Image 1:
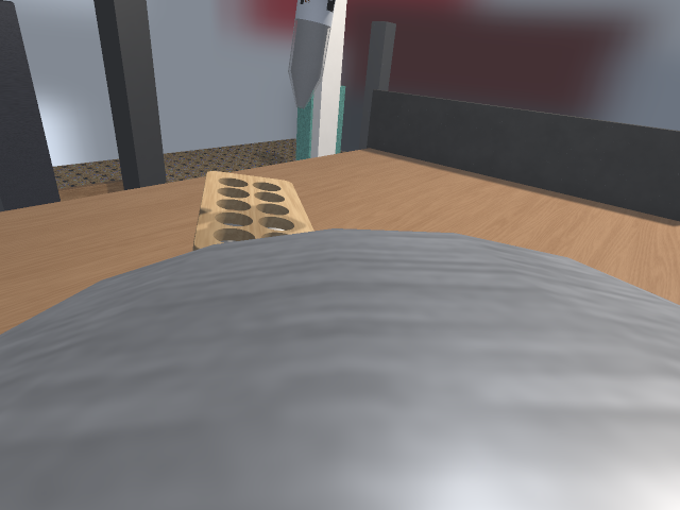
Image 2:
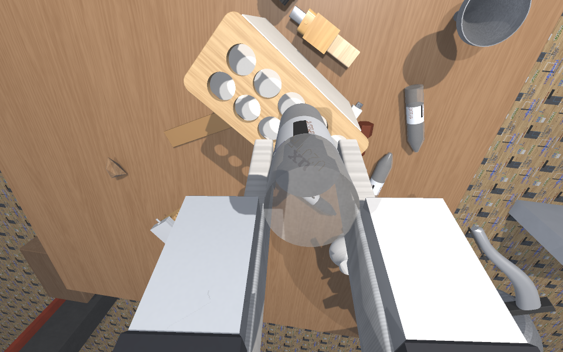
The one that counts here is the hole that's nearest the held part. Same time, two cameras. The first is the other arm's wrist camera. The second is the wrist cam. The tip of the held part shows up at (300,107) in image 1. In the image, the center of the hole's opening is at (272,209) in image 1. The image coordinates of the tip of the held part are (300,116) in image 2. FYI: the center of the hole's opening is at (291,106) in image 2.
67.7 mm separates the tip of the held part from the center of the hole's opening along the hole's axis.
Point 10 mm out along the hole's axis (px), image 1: (274,195)
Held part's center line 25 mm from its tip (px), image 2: (301,128)
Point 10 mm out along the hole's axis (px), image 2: (291,109)
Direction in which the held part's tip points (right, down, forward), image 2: [0.04, -0.42, 0.91]
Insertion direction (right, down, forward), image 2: [0.04, -0.42, 0.91]
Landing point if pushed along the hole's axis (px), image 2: (298,98)
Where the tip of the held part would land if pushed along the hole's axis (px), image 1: (284,210)
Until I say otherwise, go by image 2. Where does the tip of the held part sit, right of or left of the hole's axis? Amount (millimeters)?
5.1 mm right
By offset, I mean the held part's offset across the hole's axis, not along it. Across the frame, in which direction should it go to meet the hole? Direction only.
left
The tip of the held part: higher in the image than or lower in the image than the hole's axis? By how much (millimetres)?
6.6 mm higher
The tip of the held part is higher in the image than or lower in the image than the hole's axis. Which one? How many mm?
6.6 mm higher
